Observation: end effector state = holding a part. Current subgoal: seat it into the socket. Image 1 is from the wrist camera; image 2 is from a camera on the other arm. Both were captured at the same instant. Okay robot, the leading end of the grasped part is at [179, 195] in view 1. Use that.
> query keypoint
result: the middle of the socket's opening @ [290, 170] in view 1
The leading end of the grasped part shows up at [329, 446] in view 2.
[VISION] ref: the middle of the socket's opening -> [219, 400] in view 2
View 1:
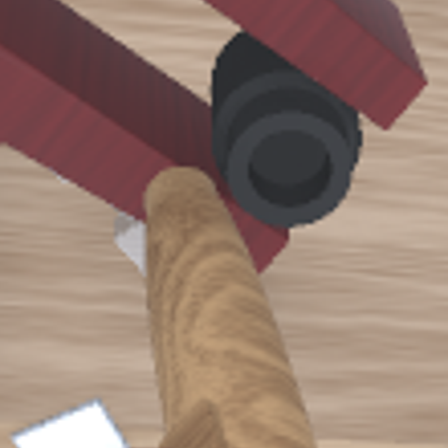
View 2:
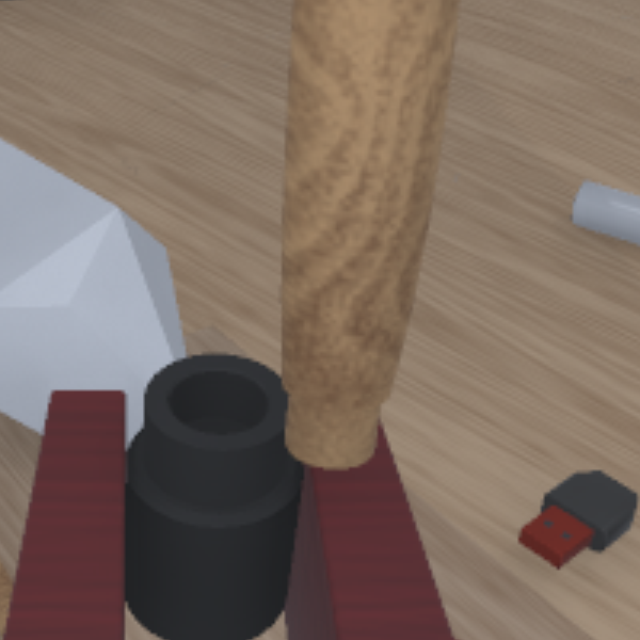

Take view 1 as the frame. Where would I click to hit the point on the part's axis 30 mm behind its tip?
[228, 393]
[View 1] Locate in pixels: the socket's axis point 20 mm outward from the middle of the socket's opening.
[300, 264]
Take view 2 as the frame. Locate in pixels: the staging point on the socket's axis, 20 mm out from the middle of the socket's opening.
[232, 194]
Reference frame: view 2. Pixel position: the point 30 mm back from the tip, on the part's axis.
[369, 73]
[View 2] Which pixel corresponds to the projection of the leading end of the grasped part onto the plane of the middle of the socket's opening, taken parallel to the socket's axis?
[327, 459]
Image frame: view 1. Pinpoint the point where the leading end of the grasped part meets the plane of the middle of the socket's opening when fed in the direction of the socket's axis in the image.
[180, 189]
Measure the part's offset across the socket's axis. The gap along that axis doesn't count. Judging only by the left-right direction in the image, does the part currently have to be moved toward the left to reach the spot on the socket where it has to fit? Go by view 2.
Yes
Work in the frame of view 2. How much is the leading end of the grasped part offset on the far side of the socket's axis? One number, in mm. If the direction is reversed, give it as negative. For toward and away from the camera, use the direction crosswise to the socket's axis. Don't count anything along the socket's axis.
-6
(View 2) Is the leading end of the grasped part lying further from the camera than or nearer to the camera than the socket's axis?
nearer
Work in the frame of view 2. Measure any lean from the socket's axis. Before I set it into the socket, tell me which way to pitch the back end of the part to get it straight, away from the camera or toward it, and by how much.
Toward the camera by 12°
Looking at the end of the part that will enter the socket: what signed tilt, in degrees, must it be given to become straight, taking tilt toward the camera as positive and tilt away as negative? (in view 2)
-12°
